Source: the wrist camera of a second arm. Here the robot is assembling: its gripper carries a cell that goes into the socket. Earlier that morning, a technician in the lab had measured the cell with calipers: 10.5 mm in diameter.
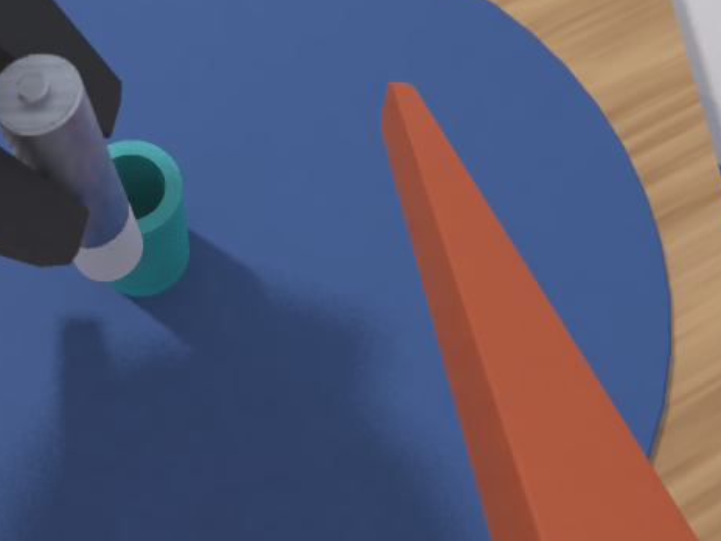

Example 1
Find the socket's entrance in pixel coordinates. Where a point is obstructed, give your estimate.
(128, 187)
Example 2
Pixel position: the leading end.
(108, 248)
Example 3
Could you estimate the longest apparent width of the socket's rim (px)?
74 px
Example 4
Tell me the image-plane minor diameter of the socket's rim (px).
65 px
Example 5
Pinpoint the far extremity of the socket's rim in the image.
(120, 155)
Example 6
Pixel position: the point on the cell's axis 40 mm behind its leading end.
(43, 110)
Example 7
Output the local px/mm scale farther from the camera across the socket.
5.8
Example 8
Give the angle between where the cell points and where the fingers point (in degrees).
31 deg
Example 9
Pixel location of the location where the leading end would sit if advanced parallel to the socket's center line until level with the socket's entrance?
(109, 252)
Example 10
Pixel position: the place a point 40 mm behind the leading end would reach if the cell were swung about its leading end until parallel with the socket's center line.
(68, 106)
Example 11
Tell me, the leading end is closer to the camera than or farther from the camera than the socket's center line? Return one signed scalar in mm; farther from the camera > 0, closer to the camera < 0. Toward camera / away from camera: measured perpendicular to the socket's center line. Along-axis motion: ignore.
-9.8
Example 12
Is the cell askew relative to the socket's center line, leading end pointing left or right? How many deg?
right, 4 deg
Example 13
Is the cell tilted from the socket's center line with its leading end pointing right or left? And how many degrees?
right, 4 deg
